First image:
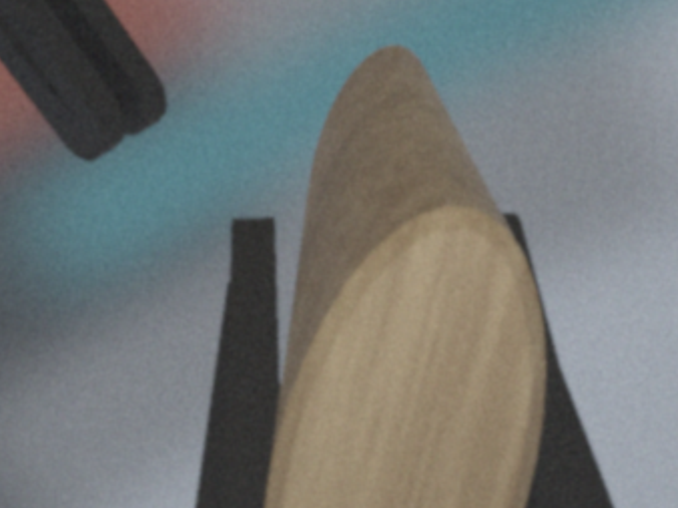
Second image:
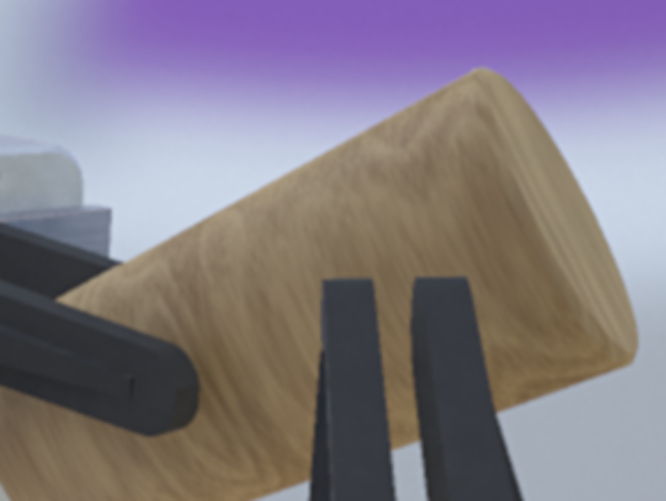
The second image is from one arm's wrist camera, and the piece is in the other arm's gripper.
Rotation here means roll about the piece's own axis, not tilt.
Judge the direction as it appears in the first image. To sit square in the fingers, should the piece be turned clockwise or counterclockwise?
Counterclockwise

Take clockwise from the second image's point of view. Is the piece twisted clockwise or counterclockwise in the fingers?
Counterclockwise

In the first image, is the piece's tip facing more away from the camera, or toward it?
Away

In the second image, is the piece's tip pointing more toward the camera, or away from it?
Toward

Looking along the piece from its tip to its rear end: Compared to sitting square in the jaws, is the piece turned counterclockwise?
Yes
